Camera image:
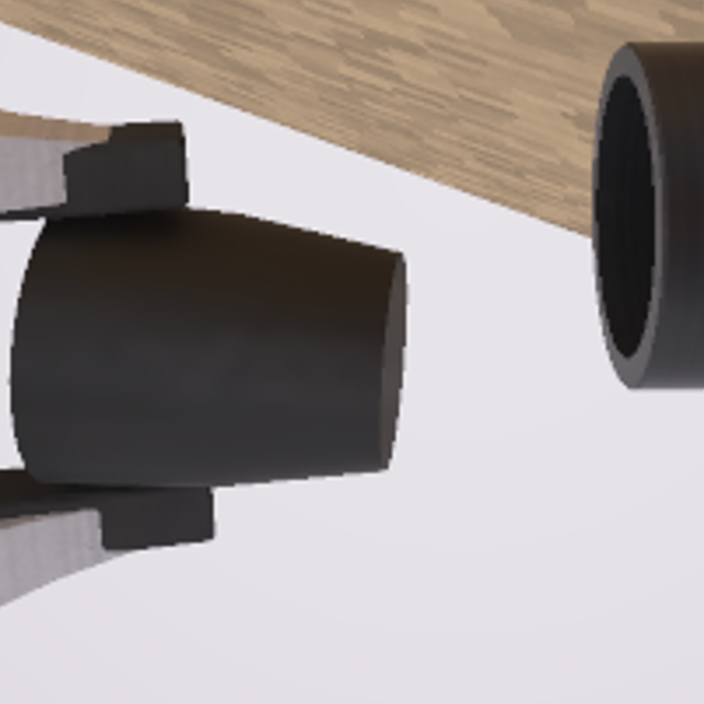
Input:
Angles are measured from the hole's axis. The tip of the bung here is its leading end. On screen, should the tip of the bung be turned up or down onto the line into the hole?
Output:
up

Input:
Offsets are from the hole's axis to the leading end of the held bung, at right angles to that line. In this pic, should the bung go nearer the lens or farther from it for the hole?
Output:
Nearer

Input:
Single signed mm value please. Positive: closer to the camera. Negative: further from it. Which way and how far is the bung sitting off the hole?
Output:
-5.4

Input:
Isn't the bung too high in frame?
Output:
No

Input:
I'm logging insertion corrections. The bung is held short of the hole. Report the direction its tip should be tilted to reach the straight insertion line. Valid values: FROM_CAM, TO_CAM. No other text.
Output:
FROM_CAM

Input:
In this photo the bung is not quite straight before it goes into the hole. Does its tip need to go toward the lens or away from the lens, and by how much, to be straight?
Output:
Away from the lens, 7.9°
